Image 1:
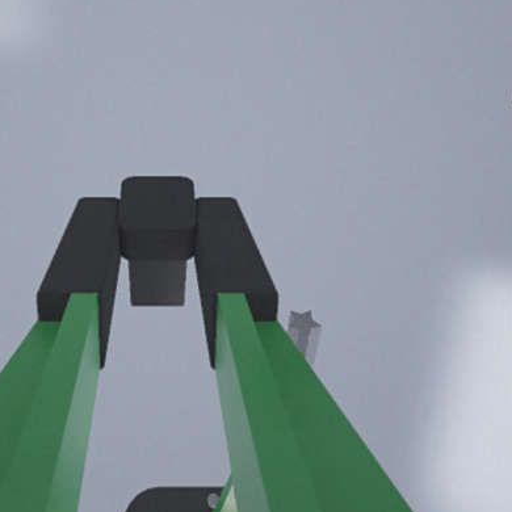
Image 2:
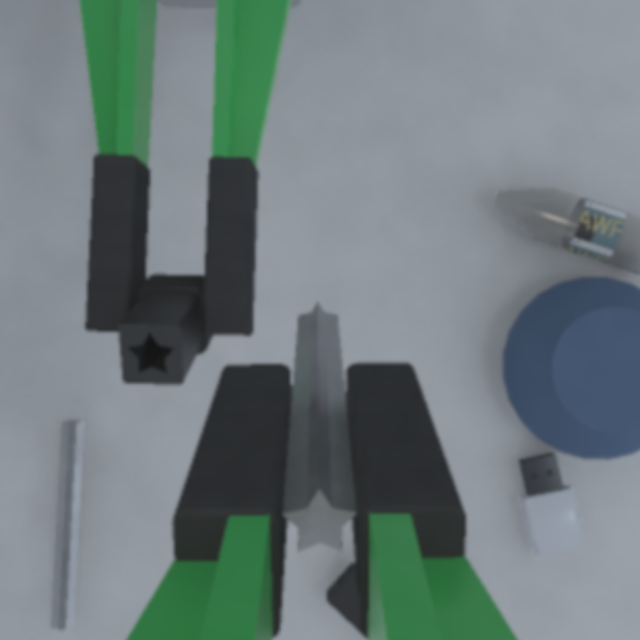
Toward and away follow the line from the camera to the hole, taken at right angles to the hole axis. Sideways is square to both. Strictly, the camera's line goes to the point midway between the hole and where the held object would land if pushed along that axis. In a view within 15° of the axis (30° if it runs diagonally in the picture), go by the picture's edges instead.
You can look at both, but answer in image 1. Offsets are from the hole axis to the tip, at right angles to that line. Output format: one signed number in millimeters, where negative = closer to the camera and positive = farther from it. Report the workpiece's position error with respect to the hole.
-0.7
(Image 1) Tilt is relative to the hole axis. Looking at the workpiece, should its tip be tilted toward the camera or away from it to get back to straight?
toward
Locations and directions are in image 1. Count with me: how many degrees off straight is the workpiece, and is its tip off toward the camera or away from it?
4 degrees, away from the camera.
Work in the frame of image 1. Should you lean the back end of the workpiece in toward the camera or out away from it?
away
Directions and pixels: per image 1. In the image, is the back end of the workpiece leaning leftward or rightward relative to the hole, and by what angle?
Rightward, 4°
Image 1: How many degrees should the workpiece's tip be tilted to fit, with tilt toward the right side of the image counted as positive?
4°
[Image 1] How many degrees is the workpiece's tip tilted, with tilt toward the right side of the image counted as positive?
-4°
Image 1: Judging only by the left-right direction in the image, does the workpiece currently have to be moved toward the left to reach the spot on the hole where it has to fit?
Yes
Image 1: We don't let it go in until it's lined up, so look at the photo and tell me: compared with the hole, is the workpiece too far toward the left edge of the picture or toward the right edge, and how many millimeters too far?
Toward the right edge, 34.1 mm
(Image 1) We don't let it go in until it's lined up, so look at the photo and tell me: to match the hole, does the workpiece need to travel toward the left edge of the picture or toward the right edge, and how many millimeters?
Toward the left edge, 34.1 mm
